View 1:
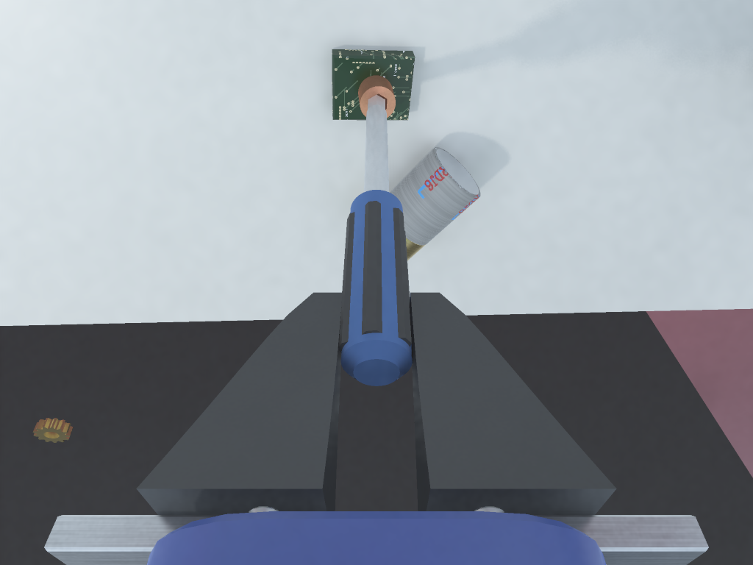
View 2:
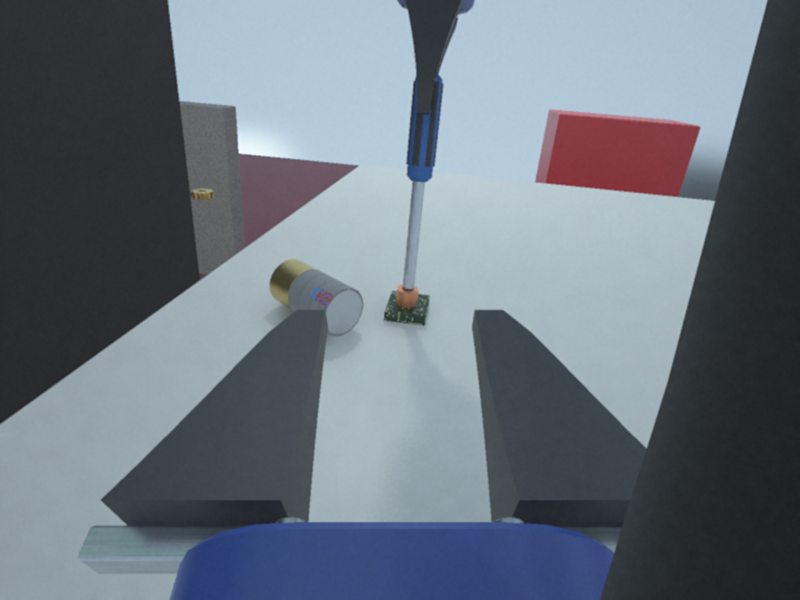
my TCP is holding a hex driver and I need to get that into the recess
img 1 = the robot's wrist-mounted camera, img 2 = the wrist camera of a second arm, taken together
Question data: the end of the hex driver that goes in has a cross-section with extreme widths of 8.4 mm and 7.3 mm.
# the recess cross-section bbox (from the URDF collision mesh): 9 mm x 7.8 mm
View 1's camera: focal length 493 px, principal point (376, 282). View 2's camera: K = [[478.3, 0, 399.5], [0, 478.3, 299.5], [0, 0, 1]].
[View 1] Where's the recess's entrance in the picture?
(377, 103)
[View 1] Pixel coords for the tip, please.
(376, 103)
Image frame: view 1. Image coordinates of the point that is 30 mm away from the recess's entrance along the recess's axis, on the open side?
(385, 139)
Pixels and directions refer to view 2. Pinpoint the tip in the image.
(408, 287)
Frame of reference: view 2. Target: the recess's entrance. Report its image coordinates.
(407, 288)
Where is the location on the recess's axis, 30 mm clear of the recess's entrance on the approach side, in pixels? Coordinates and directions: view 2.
(411, 248)
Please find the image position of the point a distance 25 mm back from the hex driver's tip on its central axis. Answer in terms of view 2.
(411, 253)
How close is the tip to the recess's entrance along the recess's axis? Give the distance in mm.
0.5 mm
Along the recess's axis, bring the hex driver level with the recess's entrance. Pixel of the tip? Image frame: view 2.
(408, 288)
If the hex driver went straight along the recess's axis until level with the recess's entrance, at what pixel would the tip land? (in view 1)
(376, 103)
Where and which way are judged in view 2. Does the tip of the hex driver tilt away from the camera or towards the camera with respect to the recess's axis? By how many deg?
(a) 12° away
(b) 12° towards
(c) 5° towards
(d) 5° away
c
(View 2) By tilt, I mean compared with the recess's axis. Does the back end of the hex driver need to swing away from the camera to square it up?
No
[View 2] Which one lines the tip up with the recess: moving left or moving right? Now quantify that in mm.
0.4 mm left
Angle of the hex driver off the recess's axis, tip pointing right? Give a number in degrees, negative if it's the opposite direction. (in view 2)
-1
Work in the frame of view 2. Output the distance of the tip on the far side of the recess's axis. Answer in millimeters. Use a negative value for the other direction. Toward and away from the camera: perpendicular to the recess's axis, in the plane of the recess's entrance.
+0.6
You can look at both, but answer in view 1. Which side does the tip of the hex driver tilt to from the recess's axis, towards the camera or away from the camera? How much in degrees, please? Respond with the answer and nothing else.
1° away
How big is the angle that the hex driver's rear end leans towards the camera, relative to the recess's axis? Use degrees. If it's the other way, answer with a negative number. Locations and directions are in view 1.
+1
